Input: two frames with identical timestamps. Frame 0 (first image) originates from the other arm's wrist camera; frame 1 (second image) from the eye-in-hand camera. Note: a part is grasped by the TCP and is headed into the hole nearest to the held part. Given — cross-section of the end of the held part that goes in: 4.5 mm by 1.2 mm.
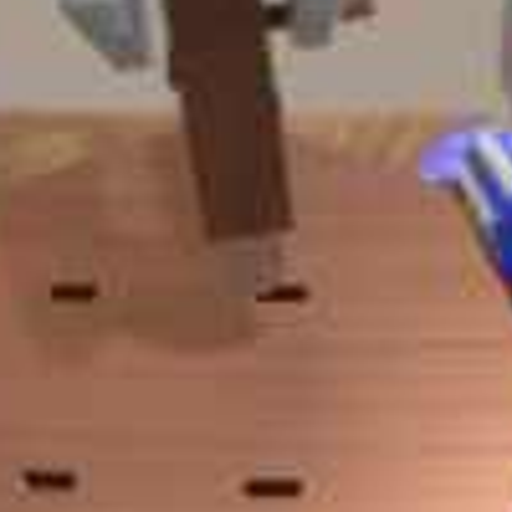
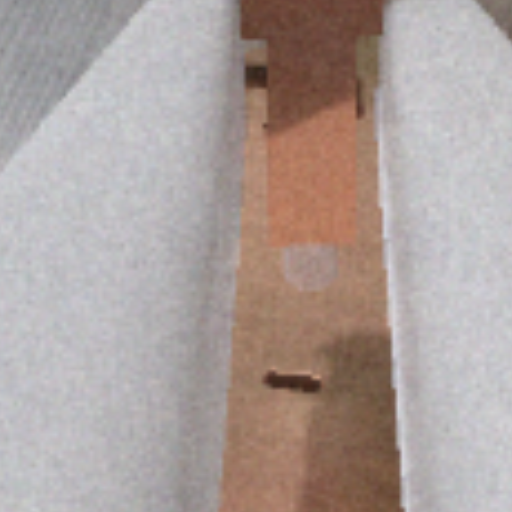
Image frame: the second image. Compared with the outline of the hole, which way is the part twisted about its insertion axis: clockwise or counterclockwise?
It's twisted counterclockwise.

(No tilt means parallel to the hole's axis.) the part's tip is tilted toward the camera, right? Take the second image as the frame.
no

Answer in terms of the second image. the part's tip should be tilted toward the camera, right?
yes

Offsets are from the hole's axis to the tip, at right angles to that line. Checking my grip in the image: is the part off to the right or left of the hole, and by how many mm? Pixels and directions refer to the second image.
Right, 1.3 mm

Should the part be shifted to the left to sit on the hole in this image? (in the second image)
Yes

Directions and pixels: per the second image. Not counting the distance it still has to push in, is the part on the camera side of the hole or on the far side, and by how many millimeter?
On the far side, 3.6 mm.

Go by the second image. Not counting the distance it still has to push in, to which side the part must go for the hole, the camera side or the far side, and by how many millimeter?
To the camera side, 3.6 mm.
